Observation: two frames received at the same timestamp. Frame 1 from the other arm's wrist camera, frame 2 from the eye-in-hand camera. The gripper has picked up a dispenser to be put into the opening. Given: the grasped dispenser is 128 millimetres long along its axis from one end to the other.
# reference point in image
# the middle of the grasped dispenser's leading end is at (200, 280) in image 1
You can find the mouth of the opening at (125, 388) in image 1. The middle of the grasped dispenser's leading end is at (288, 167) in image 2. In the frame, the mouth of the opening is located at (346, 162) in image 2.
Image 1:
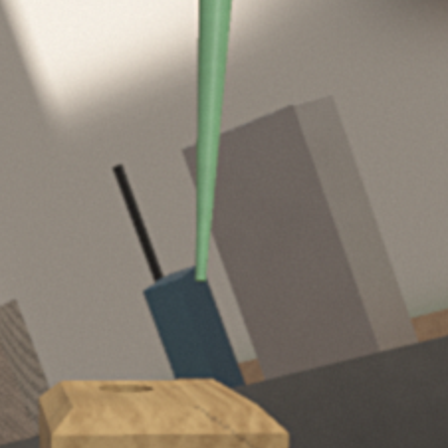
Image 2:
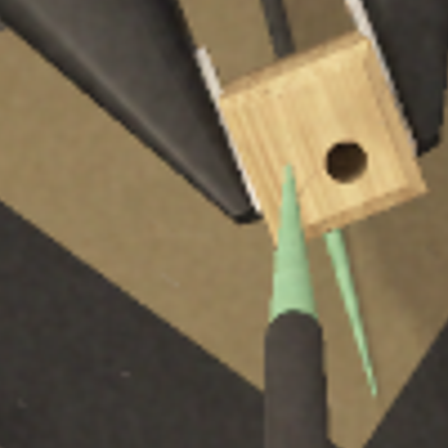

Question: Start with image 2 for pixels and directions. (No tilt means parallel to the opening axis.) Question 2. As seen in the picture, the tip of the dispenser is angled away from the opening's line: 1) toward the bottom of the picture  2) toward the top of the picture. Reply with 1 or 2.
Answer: 2

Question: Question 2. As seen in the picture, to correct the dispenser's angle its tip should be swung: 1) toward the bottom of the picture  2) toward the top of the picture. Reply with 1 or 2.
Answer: 1
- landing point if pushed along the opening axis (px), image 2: (287, 158)
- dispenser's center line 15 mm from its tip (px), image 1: (207, 143)
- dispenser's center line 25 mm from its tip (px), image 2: (291, 238)
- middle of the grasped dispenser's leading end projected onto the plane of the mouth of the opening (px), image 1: (199, 392)

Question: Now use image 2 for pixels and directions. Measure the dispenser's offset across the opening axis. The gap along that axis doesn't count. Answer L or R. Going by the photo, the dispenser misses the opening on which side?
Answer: L

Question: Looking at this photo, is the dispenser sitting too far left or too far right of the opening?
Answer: It's sitting too far left.
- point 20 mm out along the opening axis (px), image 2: (353, 178)
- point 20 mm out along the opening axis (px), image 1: (126, 206)

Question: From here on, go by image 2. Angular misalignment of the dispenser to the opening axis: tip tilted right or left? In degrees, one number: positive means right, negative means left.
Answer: 0
